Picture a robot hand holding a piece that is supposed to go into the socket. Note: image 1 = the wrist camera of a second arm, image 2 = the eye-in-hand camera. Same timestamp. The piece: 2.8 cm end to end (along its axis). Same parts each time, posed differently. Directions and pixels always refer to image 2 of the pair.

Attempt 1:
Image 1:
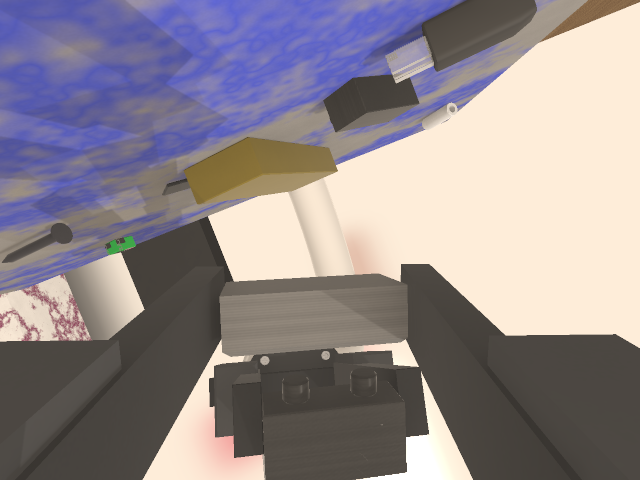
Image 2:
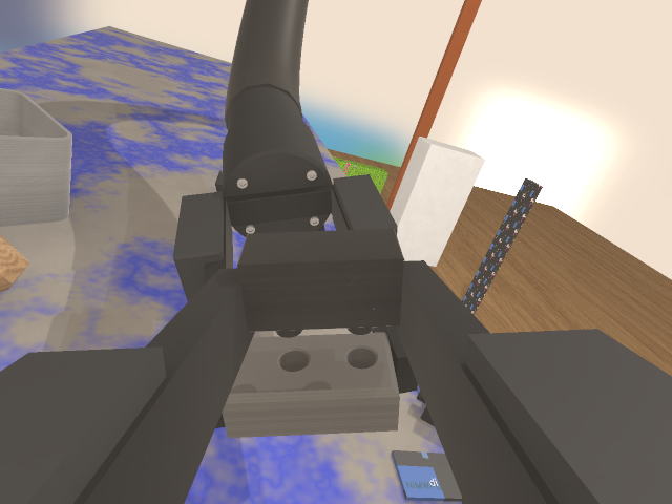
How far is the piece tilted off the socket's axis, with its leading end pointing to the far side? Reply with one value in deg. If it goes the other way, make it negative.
0

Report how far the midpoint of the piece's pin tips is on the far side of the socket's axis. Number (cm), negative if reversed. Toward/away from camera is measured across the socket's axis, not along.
-0.01

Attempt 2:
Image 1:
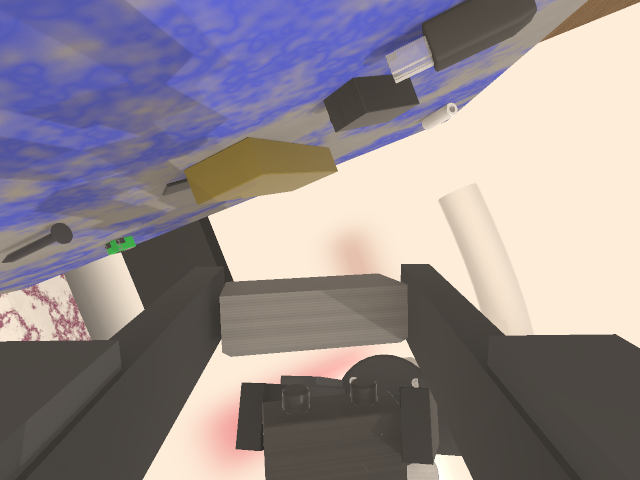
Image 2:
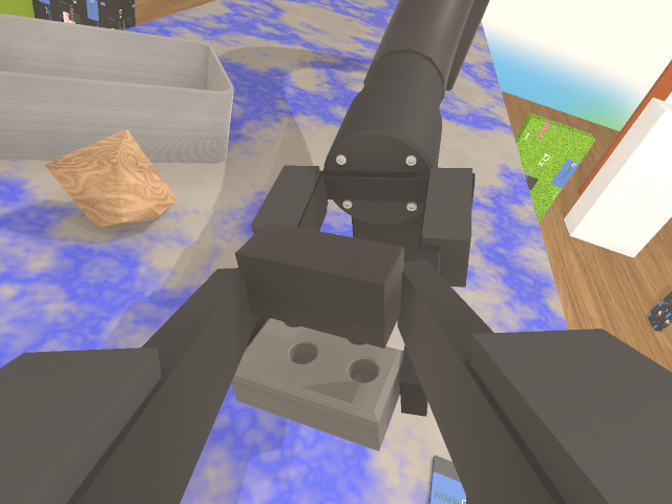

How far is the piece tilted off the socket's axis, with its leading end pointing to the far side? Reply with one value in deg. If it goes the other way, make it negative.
0

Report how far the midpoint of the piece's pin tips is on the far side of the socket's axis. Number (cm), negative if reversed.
0.00

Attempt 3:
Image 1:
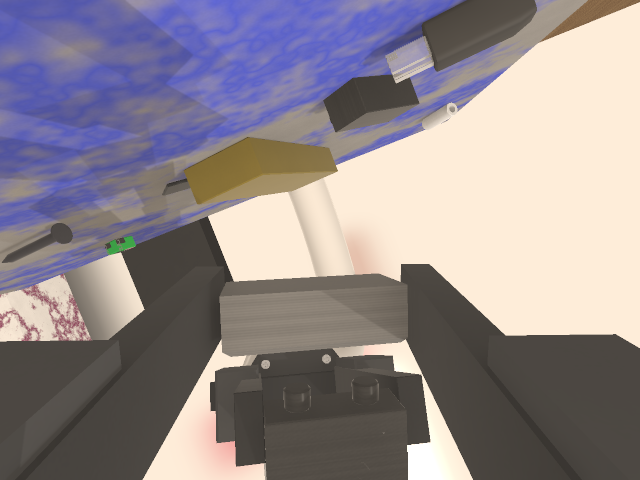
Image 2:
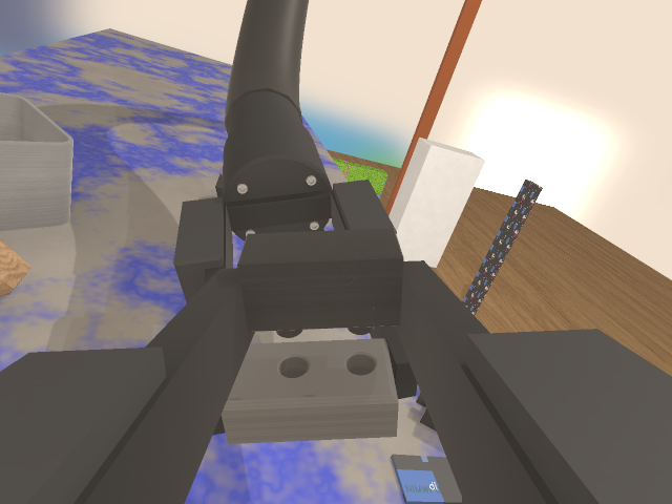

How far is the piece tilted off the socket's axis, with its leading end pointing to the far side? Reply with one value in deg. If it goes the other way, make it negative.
0

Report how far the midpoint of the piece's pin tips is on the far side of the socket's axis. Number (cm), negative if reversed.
0.00

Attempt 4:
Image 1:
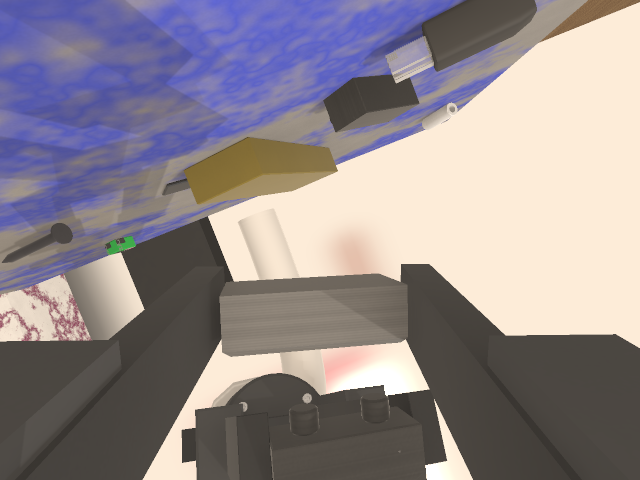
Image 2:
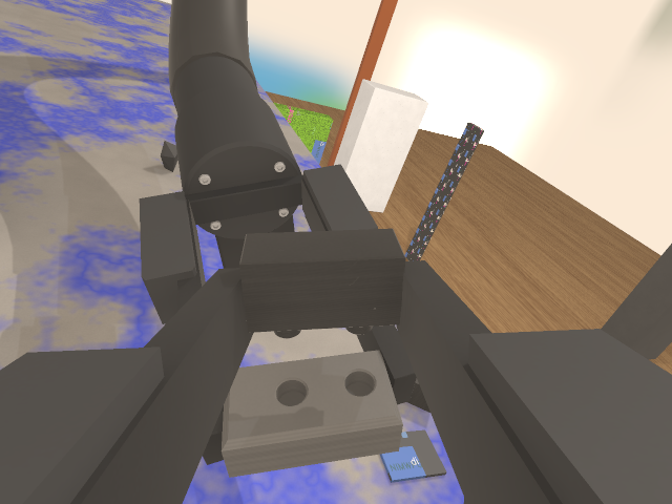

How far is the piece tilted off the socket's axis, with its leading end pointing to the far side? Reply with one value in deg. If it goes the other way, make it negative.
-7

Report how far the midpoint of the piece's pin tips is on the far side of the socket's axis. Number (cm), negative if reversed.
0.81
